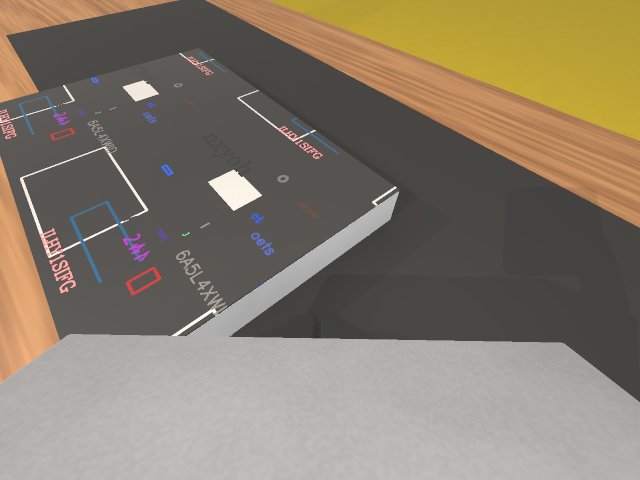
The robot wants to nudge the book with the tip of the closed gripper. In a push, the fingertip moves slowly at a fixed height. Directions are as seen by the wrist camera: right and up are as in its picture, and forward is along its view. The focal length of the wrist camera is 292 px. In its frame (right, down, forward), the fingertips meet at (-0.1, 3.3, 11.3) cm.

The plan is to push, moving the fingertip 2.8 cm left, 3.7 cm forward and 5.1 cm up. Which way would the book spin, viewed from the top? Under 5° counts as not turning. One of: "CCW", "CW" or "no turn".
CCW

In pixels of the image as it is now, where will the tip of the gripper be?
(263, 205)

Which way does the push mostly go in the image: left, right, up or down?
up

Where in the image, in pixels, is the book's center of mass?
(175, 160)

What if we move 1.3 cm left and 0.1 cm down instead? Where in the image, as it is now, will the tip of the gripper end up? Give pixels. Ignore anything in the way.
(282, 327)

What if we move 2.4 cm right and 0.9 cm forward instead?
(375, 319)

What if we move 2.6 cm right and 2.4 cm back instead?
(402, 348)
